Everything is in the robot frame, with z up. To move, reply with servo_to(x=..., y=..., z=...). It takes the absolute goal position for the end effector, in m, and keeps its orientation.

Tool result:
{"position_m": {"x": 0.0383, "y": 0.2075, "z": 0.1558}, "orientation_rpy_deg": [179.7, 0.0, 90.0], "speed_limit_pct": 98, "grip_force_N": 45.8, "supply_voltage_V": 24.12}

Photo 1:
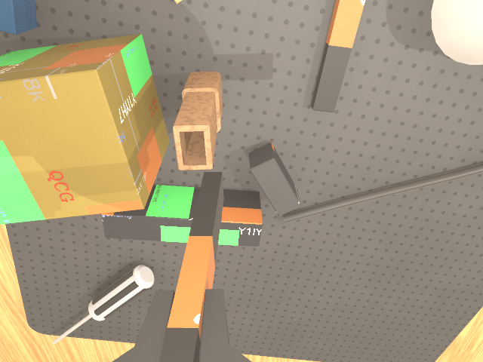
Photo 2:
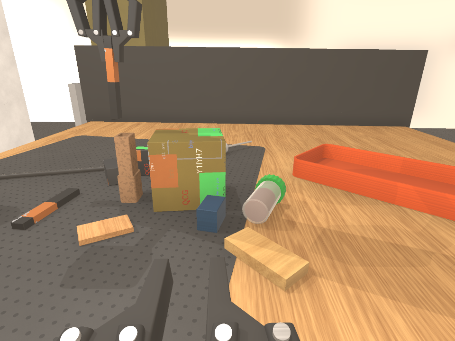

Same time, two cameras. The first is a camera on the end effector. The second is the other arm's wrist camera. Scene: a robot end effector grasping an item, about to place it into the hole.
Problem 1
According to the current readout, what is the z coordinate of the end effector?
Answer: 0.1558 m
